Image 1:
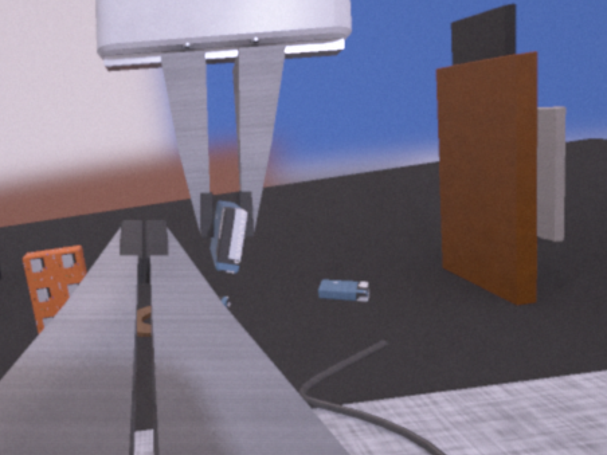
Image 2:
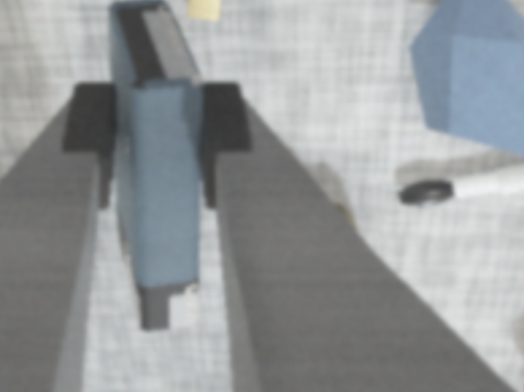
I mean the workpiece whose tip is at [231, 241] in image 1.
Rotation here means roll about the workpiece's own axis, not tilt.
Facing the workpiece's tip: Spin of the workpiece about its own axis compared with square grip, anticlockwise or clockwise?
Clockwise
